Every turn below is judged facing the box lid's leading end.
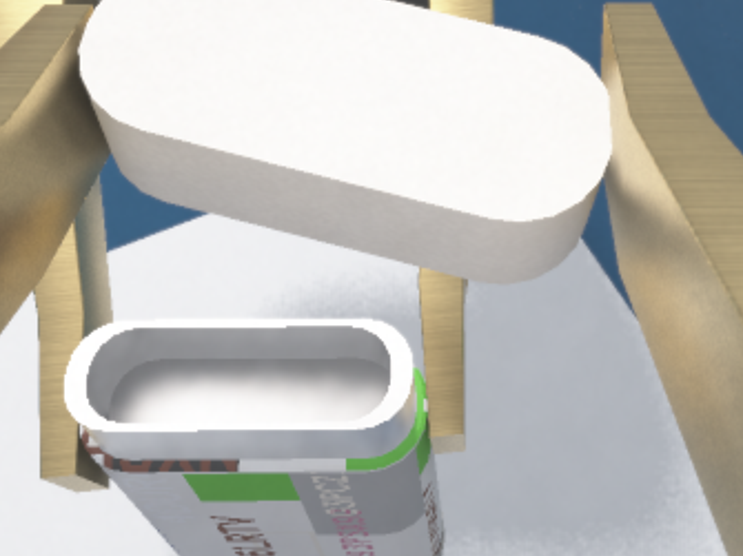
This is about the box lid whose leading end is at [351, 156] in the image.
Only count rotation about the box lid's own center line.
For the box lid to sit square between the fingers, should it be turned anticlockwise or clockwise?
Clockwise
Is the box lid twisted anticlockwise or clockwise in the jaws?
Anticlockwise
